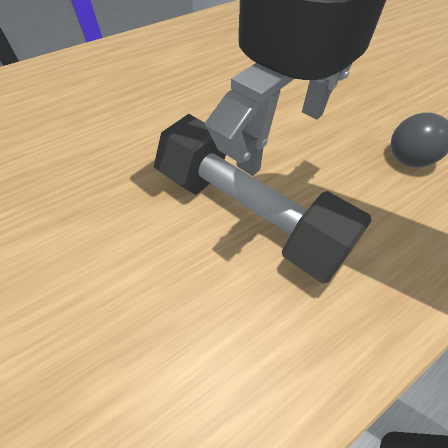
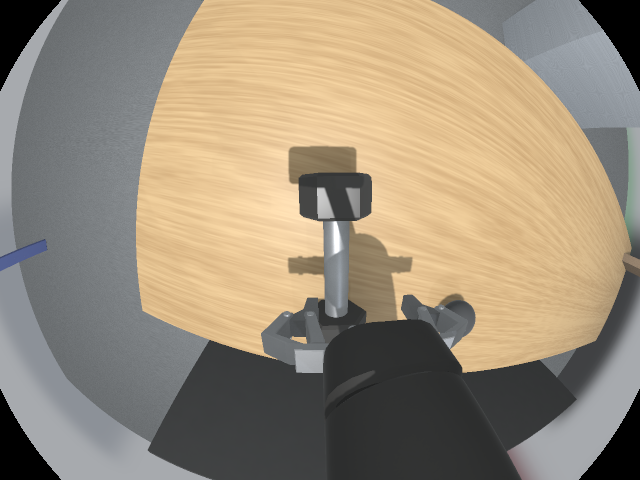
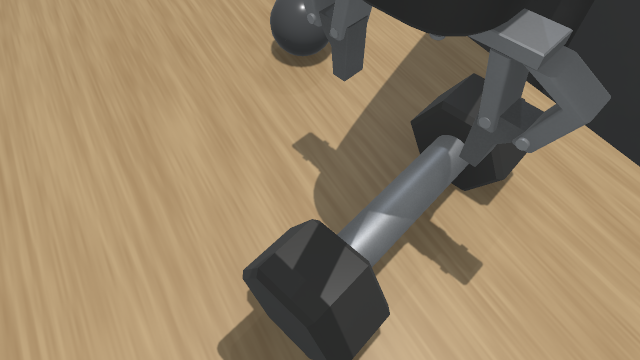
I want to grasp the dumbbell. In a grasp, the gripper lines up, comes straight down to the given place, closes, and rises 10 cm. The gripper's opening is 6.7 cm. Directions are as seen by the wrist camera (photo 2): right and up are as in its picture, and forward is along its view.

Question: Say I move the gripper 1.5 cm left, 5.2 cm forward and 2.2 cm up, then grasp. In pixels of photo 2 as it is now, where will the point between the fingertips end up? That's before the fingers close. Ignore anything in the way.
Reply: (337, 268)

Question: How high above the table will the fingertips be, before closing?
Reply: 2.6 cm

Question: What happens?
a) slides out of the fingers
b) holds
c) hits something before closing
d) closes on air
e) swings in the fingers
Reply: b
